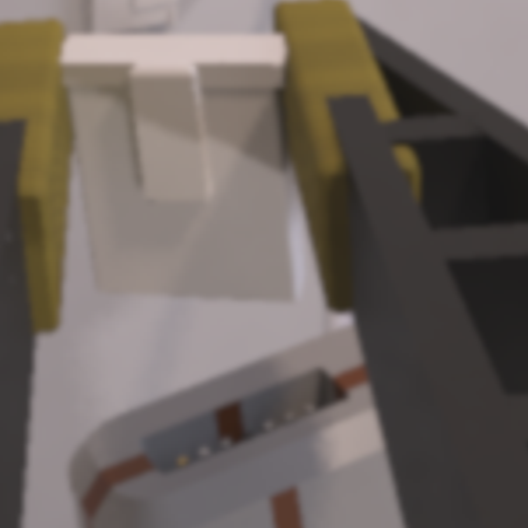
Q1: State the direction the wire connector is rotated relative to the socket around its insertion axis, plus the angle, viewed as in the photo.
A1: clockwise, 37°

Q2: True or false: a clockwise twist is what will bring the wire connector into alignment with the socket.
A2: False

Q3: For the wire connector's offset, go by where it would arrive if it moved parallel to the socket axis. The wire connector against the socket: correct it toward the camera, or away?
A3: toward the camera

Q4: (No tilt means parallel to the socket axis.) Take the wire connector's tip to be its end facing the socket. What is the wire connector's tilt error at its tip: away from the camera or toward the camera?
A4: The tip is off by 2° away from the camera.

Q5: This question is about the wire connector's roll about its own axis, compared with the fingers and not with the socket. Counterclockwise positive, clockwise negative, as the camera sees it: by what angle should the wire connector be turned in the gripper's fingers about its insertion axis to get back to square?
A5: 15°

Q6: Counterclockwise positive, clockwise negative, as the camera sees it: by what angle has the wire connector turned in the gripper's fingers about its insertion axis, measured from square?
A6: -15°

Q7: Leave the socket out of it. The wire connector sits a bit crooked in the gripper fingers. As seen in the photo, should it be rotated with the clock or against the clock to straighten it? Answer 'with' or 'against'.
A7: against

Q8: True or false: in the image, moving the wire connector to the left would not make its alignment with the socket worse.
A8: False

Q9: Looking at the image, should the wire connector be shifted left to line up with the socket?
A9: No

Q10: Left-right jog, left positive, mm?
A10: -2 mm

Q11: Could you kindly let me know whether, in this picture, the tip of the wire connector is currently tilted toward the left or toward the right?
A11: The tip is tilted toward the left.

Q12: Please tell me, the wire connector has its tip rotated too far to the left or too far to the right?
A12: Too far to the left.
